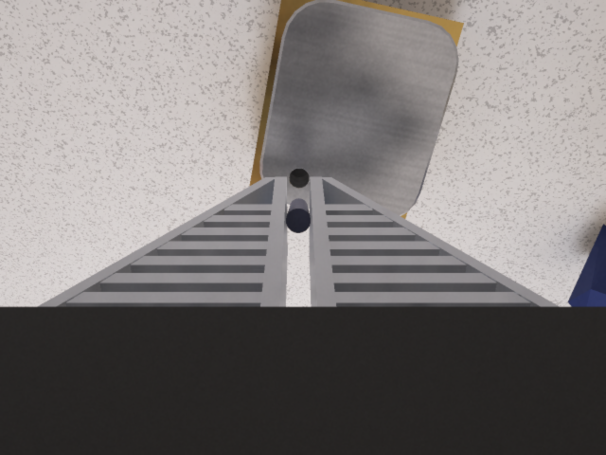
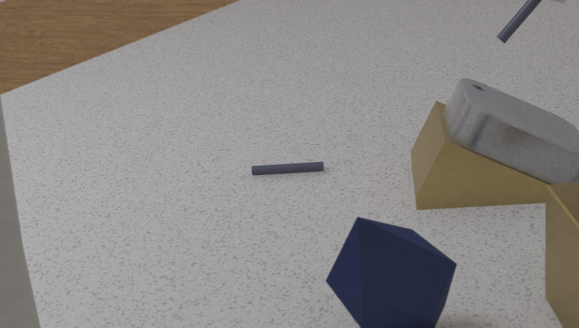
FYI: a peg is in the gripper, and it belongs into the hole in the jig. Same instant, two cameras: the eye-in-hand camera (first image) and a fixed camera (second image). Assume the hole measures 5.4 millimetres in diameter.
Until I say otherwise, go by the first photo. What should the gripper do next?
Tilt the peg's back end 15° away from the camera, pivoting on its tip. Shift the peg 1.1 mm towards the camera. Then slide it straight in.
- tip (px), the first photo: [298, 207]
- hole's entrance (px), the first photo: [299, 178]
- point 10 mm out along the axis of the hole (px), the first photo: [299, 189]
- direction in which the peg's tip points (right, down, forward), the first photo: [0.00, -0.11, 0.99]
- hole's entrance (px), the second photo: [478, 87]
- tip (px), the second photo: [500, 40]
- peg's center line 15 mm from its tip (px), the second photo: [527, 8]
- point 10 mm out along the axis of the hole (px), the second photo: [490, 65]
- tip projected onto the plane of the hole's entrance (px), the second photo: [476, 86]
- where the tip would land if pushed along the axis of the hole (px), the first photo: [298, 182]
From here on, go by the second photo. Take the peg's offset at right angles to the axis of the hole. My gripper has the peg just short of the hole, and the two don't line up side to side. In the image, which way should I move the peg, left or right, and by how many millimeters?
Right, 1.1 mm
